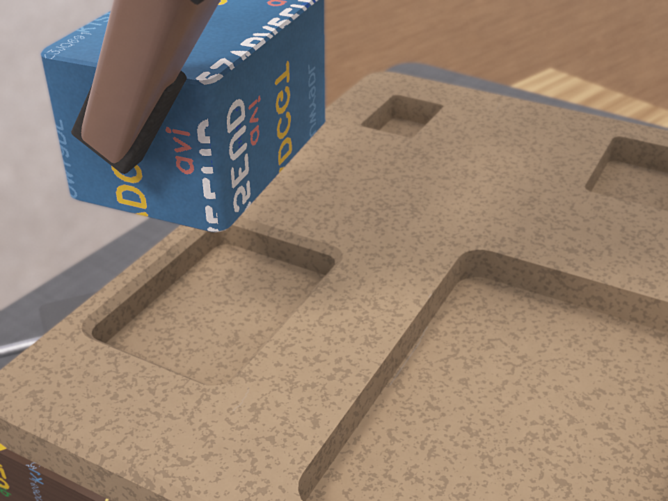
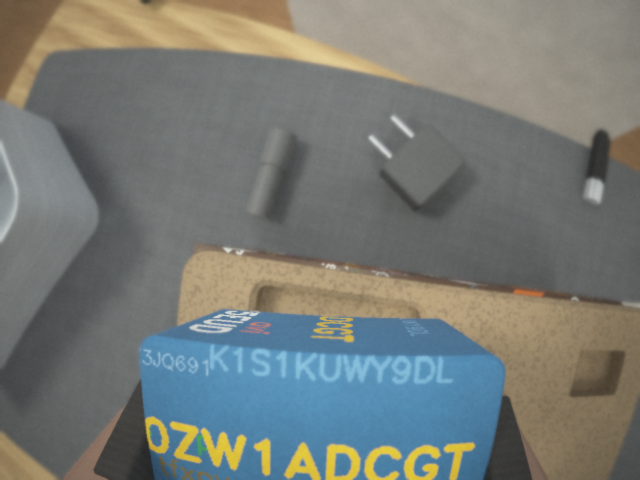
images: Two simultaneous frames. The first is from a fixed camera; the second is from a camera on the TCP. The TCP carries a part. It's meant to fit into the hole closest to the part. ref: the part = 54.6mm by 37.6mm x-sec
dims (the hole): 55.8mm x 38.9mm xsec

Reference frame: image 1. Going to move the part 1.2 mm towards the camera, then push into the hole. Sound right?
No. Twist the part 6° clockwise, as seen from its rear end. Then make that move, and push it straight in.
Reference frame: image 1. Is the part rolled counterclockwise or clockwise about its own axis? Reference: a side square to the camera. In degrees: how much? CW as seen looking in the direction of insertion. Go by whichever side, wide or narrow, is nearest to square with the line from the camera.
clockwise, 32°
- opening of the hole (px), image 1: (219,288)
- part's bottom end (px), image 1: (206,156)
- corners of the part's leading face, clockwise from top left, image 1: (67,198), (195,96), (326,120), (222,234)
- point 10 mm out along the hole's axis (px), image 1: (216,255)
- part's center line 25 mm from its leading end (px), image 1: (196,51)
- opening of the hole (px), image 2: (330,354)
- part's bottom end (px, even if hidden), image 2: (326,394)
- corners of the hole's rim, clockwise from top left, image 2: (256,283), (423,308), (401,416), (243,390)
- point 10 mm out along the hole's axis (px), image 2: (328,362)
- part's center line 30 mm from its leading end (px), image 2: (311,463)
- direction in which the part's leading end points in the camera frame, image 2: [0.10, 0.05, 0.99]
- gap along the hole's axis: 36.8 mm
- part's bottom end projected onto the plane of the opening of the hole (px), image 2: (334,352)
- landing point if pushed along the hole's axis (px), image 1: (219,285)
